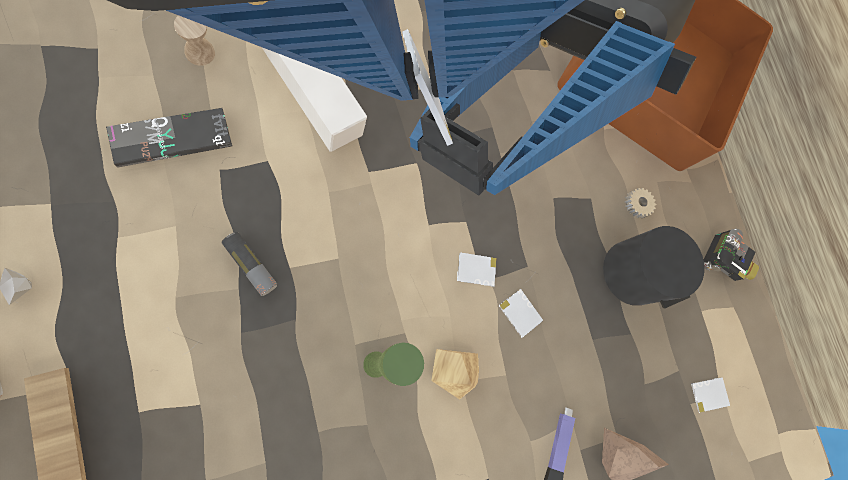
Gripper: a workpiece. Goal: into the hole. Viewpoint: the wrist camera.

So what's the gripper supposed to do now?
Swing the workpiece's tail end 14 degrees right and 6 degrees toward the camera, pivoting on its leading end. Twist it 37 degrees counterclockwise, as seen from its tail end. Shift the workpiece 3.4 mm right and 3.7 mm away from the camera. Then slide it straight in.
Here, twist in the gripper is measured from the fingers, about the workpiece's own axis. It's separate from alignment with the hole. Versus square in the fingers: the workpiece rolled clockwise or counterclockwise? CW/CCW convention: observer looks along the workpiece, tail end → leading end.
Counterclockwise
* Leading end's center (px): (443, 121)
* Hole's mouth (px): (453, 129)
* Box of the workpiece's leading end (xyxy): [434, 99, 453, 146]
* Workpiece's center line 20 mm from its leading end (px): (424, 80)
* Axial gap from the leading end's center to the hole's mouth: 9.1 mm
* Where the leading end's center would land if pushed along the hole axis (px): (445, 137)
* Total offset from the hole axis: 5.0 mm
